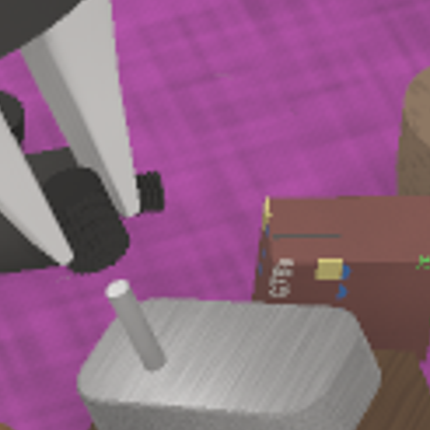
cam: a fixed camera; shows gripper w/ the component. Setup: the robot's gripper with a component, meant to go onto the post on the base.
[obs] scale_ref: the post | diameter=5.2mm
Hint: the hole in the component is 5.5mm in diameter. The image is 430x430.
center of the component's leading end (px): (98, 251)
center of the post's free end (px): (117, 288)
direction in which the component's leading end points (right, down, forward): [0.39, 0.72, 0.58]
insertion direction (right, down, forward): [0.39, 0.72, 0.58]
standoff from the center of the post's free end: 10 mm
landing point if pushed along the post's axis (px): (117, 288)
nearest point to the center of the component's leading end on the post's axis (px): (98, 251)
